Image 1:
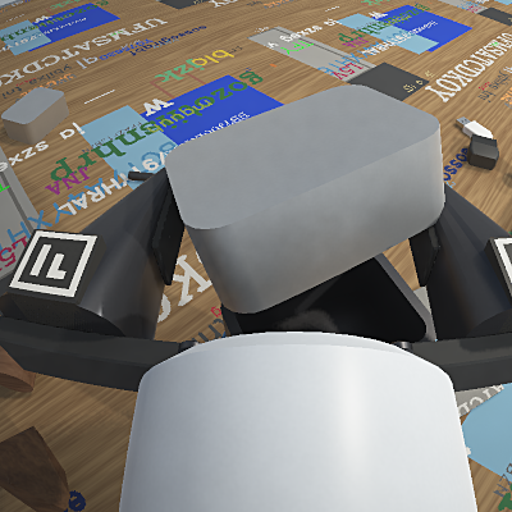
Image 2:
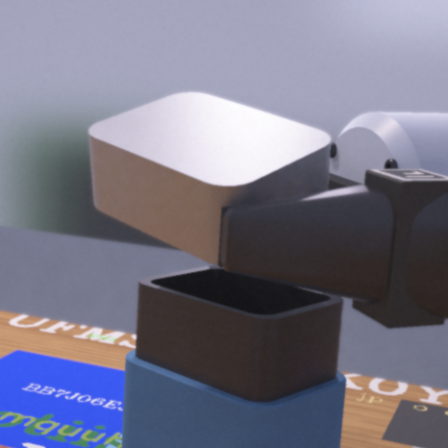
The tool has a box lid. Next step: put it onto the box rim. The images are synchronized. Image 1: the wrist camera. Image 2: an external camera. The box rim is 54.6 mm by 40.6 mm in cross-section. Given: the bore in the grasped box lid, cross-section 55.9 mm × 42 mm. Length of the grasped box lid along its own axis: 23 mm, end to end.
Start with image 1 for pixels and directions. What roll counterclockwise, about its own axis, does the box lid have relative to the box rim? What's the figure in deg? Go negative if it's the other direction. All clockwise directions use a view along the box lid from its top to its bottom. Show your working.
Across its bottom, its midline runs from [206, 265] to [405, 175]
Matched to the box rim, that would run from [206, 266] to [404, 174]
So it's rolled about 1° clockwise
Answer: -1
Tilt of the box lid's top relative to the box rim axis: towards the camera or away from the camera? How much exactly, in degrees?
away, 8°
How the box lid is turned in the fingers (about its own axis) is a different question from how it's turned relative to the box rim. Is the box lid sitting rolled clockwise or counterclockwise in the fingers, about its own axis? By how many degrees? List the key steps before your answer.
Across its bottom, its midline runs from [206, 265] to [405, 175]
Square in the fingers, that would run from [204, 237] to [424, 196]
So it's rolled about 23° counterclockwise
Answer: counterclockwise, 23°
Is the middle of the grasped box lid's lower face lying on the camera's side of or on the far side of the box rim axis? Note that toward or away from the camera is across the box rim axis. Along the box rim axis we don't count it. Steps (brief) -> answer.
Image 1: bottom at [312, 219], box rim at [330, 319]
Image 2: bottom at [207, 208], box rim at [239, 289]
Let g be the gap along the axis, d the offset away from image 1's camera, and s the offset to the right in image 1
s ≈ -8.3 mm
In image 1 it looks 24.7 mm out along the axis: 0.51 g + 0.86 d + 0.06 s = 24.7
In image 2 it looks 22.7 mm out along the axis: 0.97 g - 0.07 d + 0.23 s = 22.7
Solving: g = 26.4 mm, d = 13.7 mm
Answer: far side
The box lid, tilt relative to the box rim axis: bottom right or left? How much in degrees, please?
right, 16°
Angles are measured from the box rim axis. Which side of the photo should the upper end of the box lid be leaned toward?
The right.
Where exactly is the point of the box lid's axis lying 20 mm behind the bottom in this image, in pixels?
[294, 152]
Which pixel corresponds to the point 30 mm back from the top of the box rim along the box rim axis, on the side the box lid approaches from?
[341, 255]
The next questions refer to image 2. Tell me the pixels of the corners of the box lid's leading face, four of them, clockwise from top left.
[82, 203], [190, 157], [338, 213], [230, 274]
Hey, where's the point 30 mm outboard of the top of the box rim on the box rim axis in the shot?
[245, 192]
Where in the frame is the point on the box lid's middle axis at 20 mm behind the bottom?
[207, 144]
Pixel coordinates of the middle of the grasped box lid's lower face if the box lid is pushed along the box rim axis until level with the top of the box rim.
[202, 296]
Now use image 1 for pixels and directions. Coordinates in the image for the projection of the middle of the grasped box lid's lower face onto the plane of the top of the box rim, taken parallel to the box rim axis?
[307, 278]
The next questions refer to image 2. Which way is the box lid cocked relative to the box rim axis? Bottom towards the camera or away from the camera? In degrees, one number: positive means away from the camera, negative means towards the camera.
18
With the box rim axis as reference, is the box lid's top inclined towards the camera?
yes
